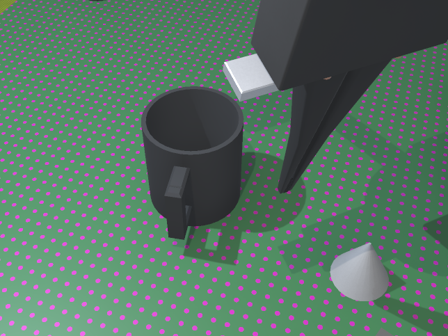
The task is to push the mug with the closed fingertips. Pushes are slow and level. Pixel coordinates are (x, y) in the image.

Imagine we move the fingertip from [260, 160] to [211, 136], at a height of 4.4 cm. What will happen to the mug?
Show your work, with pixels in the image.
In the image, it goes mostly left.
The center of mass is at [192, 167]. Projected to the push's height, it's at [192, 159].
The push's line passes above the center of mass.
Pushing left, above the center of mass, turns it counterclockwise.
Answer: It slides, and turns counterclockwise by about 30° (seen from above).
